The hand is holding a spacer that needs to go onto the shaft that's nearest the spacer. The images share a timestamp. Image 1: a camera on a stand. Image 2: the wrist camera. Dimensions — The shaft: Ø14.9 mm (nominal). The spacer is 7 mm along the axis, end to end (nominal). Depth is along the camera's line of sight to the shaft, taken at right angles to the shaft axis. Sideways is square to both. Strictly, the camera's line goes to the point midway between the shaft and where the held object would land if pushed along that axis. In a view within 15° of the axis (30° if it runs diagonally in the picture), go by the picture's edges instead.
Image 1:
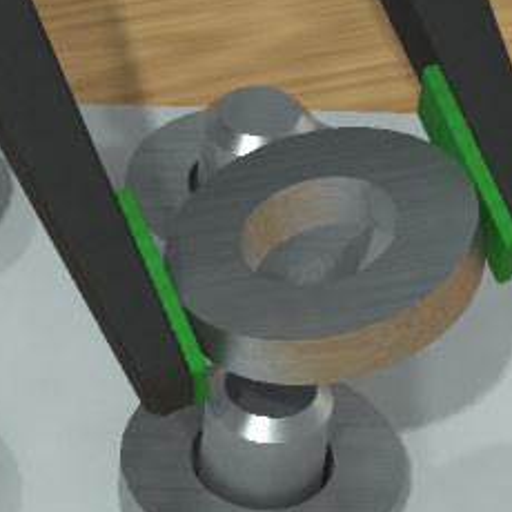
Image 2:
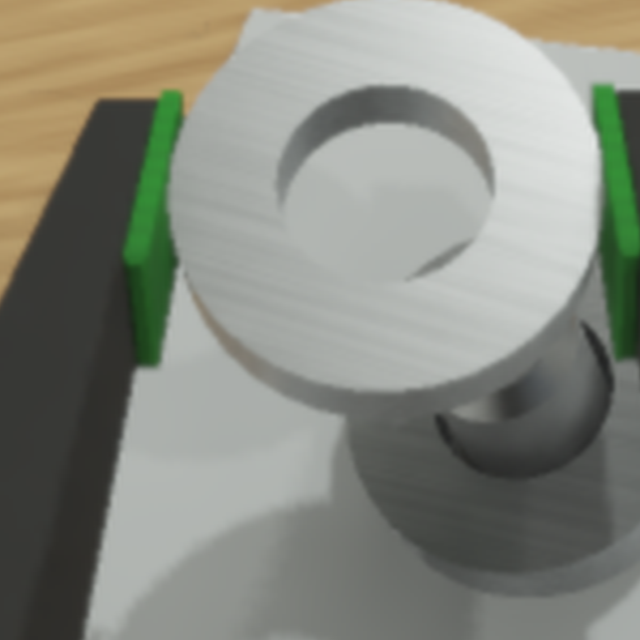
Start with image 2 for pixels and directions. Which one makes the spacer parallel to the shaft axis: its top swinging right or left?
Left

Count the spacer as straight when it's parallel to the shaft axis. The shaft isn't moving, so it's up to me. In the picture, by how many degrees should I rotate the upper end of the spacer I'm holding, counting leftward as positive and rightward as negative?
11°

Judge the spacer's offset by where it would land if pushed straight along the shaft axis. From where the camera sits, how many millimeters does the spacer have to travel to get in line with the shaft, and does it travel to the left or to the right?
2.7 mm, to the right

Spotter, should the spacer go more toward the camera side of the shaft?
Yes

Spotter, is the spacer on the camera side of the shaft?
No

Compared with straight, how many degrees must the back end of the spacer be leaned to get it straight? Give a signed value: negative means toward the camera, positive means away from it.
+11°

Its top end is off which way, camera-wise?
Toward the camera.

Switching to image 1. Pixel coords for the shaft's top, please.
(271, 385)

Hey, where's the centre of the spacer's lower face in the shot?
(328, 276)

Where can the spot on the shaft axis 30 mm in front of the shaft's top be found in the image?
(296, 181)

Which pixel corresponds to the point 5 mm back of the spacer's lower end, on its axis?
(321, 242)

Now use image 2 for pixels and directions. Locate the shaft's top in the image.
(490, 332)

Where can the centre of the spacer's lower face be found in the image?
(388, 217)

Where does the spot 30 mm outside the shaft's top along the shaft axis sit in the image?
(394, 158)

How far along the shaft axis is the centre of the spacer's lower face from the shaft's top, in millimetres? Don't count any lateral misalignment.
17.7 mm

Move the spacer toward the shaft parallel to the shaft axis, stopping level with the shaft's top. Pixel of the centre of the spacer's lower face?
(444, 313)

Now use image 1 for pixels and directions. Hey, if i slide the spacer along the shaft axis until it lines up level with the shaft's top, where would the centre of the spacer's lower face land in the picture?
(311, 392)
